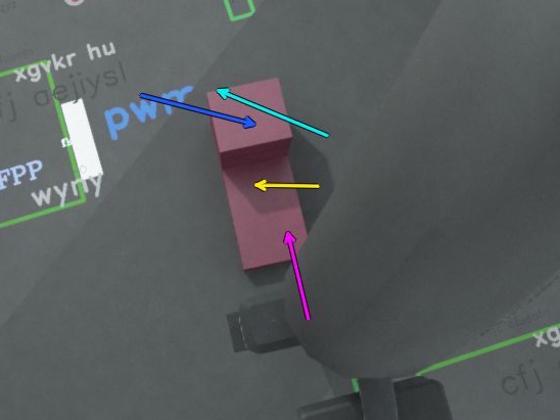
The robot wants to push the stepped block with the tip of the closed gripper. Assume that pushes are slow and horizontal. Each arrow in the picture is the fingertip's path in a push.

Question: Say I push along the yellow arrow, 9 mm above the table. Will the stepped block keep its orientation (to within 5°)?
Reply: No
